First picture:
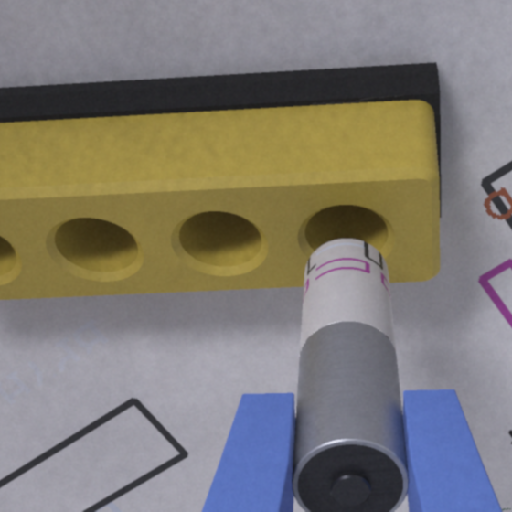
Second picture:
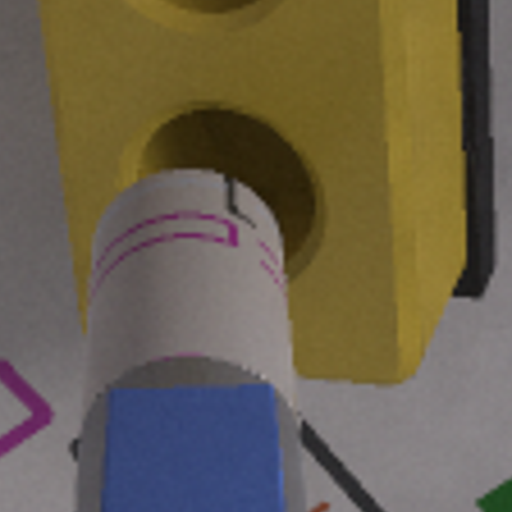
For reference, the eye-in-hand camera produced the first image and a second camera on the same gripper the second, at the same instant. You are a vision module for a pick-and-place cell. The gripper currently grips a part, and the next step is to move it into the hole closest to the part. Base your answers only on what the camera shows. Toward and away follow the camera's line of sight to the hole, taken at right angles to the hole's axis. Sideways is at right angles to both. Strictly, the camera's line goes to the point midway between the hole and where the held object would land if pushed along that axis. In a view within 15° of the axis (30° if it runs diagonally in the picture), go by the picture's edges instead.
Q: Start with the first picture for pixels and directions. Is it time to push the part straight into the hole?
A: No. Tilt the part's tail end 19° to the far side, pivoting on its leading end. Then guide it straight in.
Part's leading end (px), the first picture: [346, 274]
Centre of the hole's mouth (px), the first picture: [346, 238]
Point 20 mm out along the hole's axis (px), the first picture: [345, 308]
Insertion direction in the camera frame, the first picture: [0.00, -0.74, 0.68]
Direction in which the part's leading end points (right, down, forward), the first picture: [-0.02, -0.47, 0.88]
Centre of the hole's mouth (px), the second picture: [220, 200]
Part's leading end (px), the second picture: [187, 250]
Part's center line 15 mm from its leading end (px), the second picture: [188, 334]
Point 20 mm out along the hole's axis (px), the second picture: [153, 296]
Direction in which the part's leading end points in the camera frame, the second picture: [-0.02, -0.47, 0.88]
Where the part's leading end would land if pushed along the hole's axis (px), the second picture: [221, 202]
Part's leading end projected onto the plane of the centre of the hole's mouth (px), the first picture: [347, 238]
